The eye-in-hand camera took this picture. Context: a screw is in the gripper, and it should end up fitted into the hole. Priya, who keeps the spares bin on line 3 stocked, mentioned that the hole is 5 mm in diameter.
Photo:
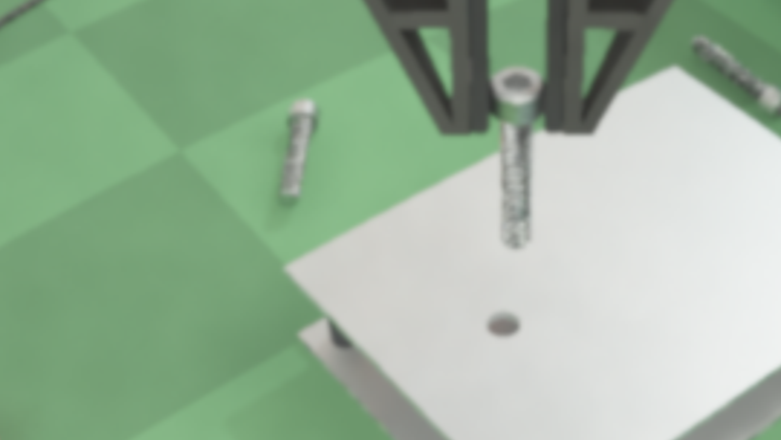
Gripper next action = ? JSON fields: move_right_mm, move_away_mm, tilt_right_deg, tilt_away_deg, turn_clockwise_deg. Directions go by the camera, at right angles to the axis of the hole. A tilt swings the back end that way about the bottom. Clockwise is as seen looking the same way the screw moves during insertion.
{"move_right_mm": -1.7, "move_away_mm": 5.1, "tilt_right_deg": 0, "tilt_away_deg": 2, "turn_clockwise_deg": 0}
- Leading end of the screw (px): [516, 239]
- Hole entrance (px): [503, 324]
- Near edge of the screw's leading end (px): [516, 250]
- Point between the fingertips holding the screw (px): [516, 126]
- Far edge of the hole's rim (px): [503, 311]
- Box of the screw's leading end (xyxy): [501, 228, 531, 250]
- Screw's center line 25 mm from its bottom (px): [517, 86]
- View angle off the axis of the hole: 42°
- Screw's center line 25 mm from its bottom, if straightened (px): [517, 81]
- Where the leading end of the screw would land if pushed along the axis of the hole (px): [515, 351]
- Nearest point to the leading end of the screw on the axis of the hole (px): [502, 212]
